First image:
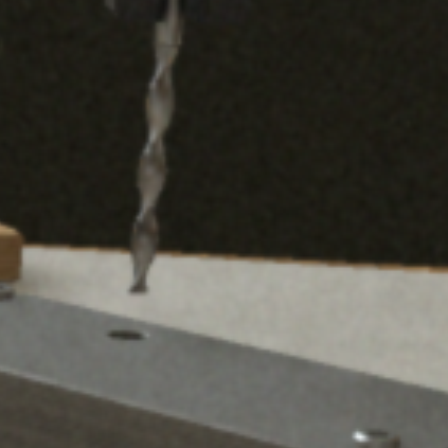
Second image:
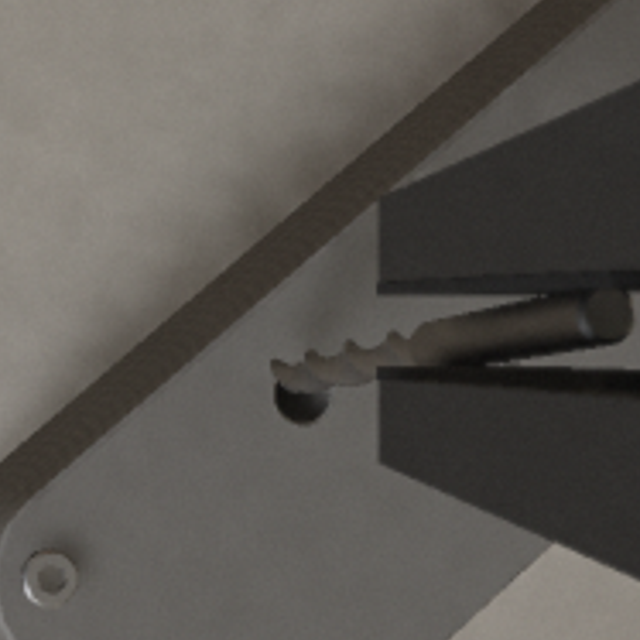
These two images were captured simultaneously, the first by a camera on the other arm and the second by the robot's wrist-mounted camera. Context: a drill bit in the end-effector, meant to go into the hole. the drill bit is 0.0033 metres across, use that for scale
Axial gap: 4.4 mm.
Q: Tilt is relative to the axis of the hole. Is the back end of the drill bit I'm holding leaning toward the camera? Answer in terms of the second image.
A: Yes.
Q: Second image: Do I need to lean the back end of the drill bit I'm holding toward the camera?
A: No.
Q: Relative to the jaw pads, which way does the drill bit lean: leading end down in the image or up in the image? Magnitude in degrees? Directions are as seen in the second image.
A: Down, 4.6 degrees
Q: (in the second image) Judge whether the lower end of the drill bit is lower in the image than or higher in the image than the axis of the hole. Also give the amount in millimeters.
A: Higher, 1 mm
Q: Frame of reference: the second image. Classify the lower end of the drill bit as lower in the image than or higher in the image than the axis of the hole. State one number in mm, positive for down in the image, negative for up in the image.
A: -1
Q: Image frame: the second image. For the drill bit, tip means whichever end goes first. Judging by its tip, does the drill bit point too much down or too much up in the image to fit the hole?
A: down
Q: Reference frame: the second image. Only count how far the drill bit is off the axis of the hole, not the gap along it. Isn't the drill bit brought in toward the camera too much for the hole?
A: Yes
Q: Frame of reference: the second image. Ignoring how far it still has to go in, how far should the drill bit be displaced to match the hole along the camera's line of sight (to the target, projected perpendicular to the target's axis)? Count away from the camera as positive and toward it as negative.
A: +3 mm
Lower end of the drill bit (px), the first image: (138, 292)
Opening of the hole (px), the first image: (127, 334)
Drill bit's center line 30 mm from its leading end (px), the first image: (166, 44)
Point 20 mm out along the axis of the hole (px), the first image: (139, 167)
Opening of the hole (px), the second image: (304, 393)
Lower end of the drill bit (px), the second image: (285, 375)
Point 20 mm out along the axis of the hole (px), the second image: (407, 393)
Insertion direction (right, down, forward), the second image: [-0.21, 0.03, 0.98]
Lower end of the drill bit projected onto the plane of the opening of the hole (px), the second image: (265, 376)
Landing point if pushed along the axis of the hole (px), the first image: (135, 329)
